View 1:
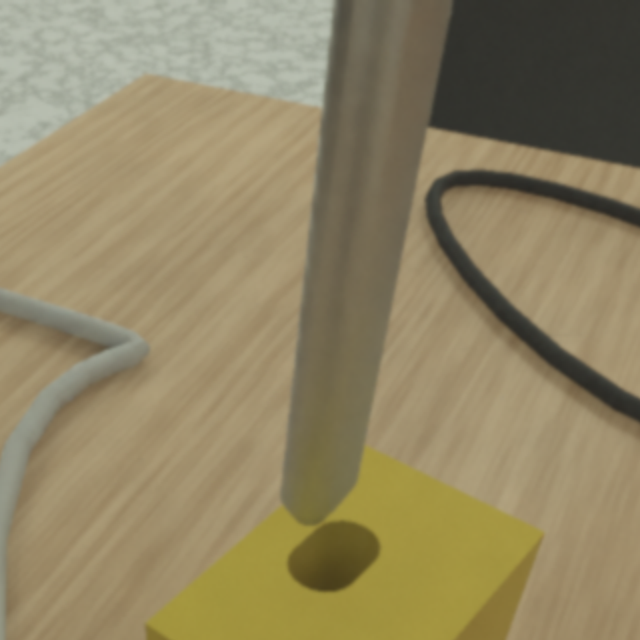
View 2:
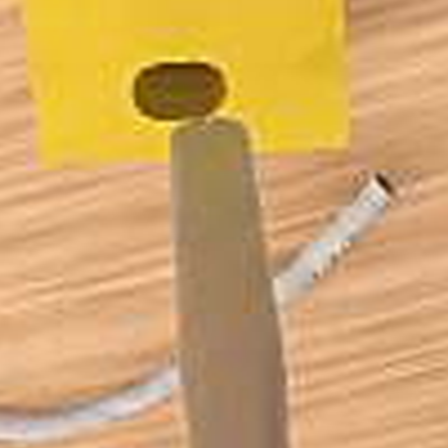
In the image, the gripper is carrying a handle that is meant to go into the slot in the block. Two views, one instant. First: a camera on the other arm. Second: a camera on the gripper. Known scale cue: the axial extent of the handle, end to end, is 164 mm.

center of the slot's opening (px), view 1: x=334, y=555
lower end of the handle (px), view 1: x=316, y=508
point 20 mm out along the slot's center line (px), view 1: x=349, y=443
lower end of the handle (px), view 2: x=208, y=130
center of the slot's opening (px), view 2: x=179, y=91
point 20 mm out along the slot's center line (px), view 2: x=178, y=153
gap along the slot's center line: 11.4 mm
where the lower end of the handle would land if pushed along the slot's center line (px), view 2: x=207, y=96
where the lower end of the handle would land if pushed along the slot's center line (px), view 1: x=309, y=568
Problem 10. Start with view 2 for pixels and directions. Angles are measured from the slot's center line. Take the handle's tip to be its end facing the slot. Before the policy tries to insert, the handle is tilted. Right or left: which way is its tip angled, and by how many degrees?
Left, 2 degrees
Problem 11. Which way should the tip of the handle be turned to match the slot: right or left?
Right
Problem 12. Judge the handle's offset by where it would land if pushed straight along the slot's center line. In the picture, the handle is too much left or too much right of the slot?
Too much right
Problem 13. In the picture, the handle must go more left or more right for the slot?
More left
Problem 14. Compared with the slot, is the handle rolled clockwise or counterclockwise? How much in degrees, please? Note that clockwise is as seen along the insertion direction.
1° clockwise
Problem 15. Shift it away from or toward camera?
Toward
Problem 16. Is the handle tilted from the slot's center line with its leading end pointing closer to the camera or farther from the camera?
farther
